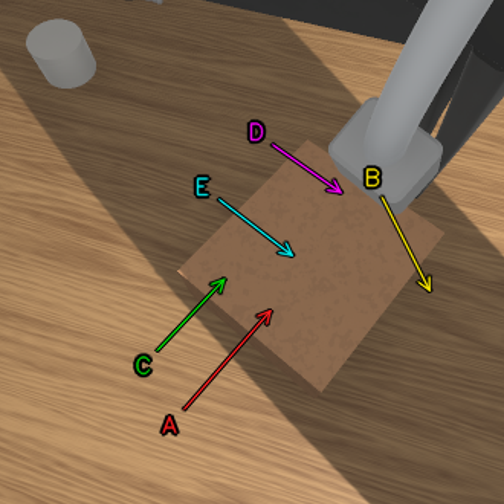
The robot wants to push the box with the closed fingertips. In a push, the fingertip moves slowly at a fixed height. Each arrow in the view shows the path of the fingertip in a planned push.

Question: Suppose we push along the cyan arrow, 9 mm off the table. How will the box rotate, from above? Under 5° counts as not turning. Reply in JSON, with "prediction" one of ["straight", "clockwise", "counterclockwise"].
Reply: {"prediction": "straight"}

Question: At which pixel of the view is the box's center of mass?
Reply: [310, 265]

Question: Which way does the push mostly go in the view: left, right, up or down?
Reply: right

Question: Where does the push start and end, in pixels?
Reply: From [219, 199] to [291, 255]
